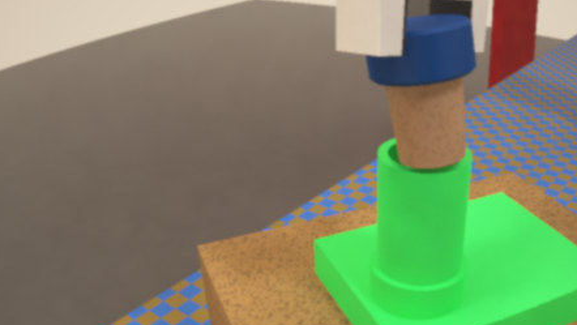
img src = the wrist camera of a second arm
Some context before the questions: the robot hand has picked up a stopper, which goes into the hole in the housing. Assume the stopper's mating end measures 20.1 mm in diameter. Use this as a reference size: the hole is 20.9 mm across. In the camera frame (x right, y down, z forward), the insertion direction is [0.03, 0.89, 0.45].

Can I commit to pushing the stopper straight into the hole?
No. Tilt the stopper's upper end 8.6° right and 3.6° towards the camera, pivoting on its tip. Shift the stopper 2.1 mm left and 5.1 mm away from the camera. Then push it straight in.
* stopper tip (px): (432, 155)
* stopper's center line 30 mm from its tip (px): (419, 46)
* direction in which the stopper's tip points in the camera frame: [0.16, 0.91, 0.37]
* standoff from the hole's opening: 1.6 mm
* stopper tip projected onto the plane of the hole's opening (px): (432, 161)
